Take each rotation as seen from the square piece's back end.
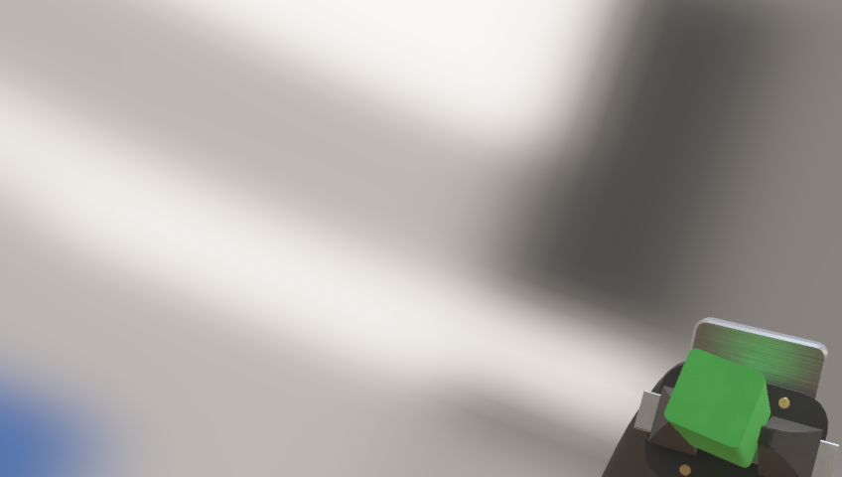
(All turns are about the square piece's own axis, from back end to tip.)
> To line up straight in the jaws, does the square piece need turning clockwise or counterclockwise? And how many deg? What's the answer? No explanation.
clockwise, 7°
